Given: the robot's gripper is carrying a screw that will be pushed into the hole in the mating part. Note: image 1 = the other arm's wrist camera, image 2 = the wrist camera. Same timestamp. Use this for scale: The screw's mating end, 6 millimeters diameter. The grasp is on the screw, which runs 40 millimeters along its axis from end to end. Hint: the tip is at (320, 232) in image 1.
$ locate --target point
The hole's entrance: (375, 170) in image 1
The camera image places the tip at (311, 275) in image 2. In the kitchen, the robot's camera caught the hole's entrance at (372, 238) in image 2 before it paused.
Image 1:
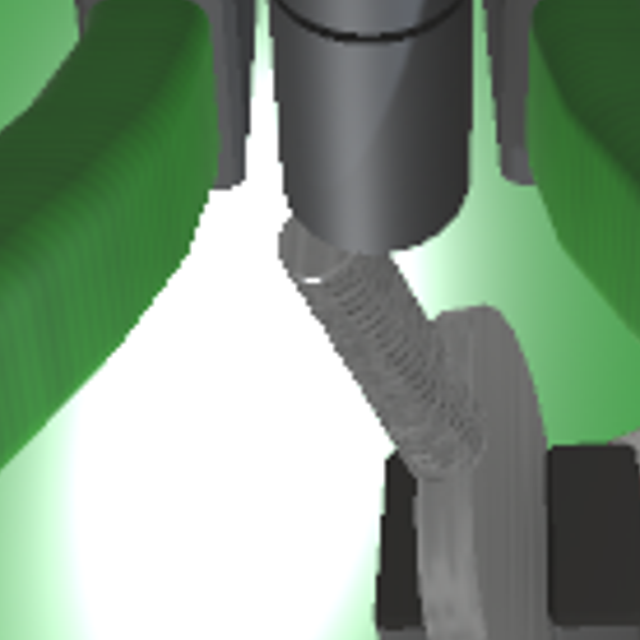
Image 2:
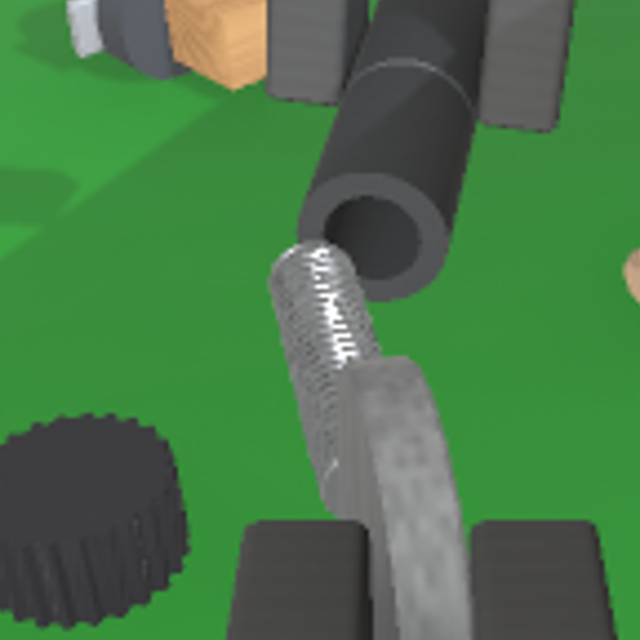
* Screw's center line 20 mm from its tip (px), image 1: (436, 423)
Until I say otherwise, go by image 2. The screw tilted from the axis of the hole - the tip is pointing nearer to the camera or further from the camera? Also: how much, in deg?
6° further
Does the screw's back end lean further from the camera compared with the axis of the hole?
No
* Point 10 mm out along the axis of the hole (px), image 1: (378, 278)
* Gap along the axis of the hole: 0.55 cm
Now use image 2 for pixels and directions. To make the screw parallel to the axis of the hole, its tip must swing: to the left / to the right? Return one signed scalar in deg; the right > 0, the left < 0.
19
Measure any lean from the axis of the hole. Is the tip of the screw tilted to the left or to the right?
The tip is tilted to the left.
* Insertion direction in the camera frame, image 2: [0.15, -0.57, 0.81]
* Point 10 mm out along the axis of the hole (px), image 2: (347, 320)
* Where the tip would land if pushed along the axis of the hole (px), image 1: (317, 171)
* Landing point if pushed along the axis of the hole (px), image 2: (325, 232)
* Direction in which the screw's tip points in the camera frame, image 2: [-0.19, -0.56, 0.81]
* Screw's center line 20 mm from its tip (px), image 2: (363, 463)
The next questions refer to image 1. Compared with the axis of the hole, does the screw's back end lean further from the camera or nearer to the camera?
Nearer
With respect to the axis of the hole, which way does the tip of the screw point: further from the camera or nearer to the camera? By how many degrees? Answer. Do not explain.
2° further
